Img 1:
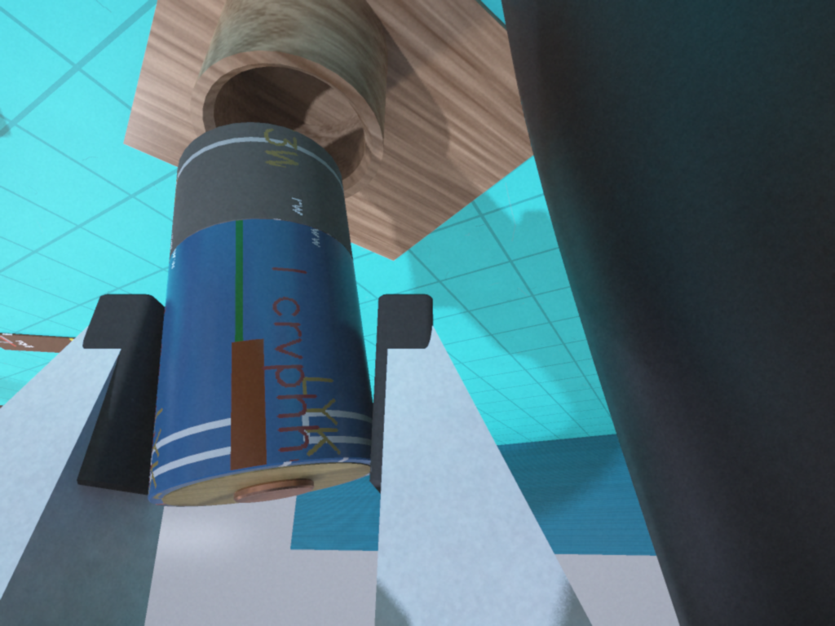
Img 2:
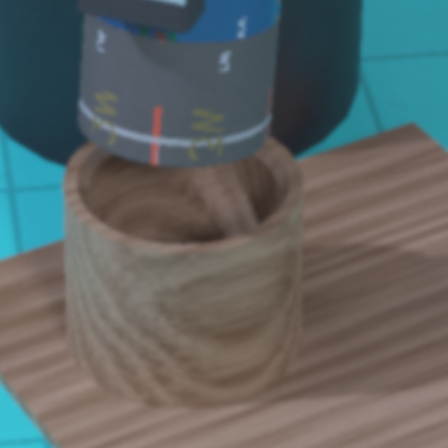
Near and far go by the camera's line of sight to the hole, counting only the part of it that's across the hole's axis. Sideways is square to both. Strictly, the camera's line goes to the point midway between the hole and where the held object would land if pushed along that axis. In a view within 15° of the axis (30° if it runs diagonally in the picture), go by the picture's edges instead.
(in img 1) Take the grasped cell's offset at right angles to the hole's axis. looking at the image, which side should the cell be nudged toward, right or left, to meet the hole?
right
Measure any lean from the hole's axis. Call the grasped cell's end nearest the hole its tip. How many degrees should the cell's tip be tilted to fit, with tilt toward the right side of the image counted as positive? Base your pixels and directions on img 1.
9.7°
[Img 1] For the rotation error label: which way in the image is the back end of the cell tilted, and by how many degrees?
Right, 9.7°
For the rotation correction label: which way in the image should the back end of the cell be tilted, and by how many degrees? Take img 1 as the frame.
Left, 9.7°
